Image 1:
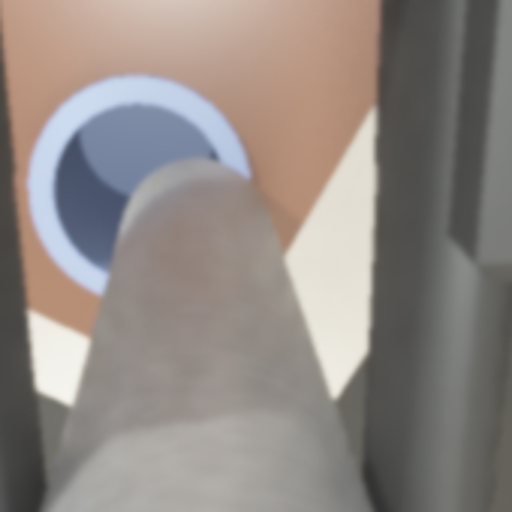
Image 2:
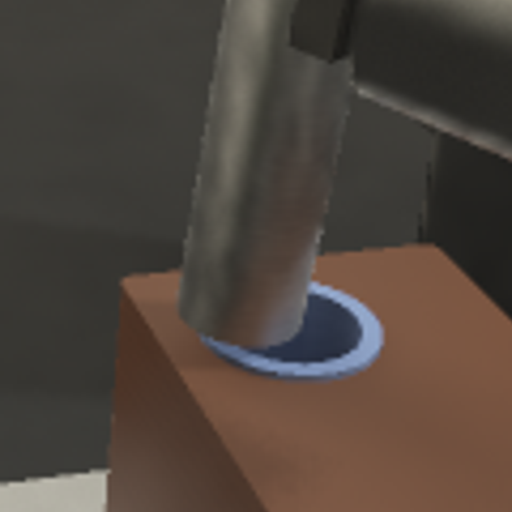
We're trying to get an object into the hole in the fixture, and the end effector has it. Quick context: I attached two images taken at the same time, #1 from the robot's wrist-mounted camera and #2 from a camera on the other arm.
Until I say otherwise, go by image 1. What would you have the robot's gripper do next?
Tilt the object's tail end 4° down in the image, pivoting on its tip. Move the object 7.4 mm left and 4.6 mm up in the image. Then guide it straight in.
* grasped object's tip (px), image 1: (197, 237)
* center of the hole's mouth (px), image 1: (140, 195)
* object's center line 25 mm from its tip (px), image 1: (198, 285)
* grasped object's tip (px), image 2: (238, 311)
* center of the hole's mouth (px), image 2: (288, 324)
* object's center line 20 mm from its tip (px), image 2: (259, 202)
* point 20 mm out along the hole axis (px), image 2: (303, 214)
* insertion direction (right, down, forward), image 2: [0.00, 0.88, 0.47]
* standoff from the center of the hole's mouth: 3.2 mm
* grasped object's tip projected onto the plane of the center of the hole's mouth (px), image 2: (236, 328)
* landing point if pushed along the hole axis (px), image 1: (196, 230)
